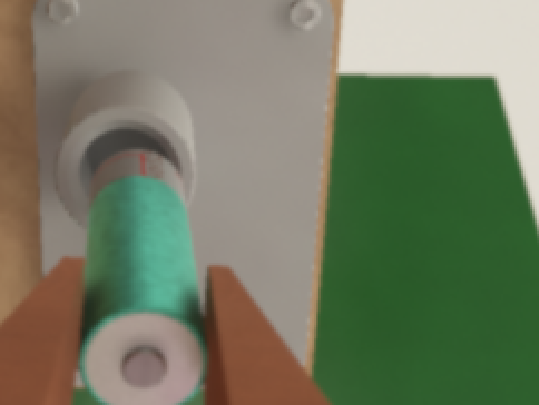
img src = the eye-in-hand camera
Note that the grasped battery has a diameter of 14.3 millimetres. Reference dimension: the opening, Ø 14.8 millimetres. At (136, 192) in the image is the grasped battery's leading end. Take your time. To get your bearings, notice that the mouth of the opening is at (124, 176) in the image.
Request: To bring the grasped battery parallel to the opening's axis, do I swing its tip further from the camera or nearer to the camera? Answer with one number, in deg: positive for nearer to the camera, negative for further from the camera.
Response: -4

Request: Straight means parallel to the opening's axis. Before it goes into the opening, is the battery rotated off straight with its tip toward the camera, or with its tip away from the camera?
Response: It's rotated with its tip toward the camera.

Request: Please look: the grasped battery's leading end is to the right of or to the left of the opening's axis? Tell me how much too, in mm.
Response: Right, 2 mm

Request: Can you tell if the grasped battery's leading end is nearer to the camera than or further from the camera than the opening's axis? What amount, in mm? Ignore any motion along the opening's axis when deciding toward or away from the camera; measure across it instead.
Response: Further, 1 mm

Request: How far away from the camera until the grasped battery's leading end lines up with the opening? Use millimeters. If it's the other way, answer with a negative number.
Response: -1

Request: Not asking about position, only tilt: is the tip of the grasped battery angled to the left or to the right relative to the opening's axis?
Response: Left
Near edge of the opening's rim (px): (130, 130)
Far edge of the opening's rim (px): (119, 219)
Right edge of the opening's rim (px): (170, 182)
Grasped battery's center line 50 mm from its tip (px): (144, 364)
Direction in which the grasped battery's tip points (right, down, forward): [-0.05, -0.48, 0.87]
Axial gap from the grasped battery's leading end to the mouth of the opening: 6 mm
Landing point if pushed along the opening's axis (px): (137, 181)
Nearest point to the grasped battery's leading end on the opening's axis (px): (123, 187)
